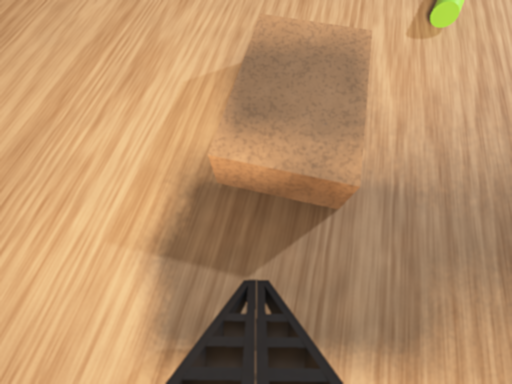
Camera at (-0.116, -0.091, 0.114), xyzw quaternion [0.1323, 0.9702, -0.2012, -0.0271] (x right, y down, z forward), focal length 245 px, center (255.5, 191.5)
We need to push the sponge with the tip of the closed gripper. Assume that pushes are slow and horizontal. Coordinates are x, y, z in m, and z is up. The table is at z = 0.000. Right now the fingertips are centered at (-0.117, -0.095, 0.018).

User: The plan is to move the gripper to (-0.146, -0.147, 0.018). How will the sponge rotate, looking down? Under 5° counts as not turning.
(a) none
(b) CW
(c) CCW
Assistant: a

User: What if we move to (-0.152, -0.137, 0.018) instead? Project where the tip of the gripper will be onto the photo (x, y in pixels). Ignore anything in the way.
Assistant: (305, 167)

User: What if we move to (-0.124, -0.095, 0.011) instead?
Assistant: (272, 282)

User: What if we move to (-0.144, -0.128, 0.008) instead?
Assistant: (293, 198)

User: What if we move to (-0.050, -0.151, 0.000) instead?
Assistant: (94, 209)
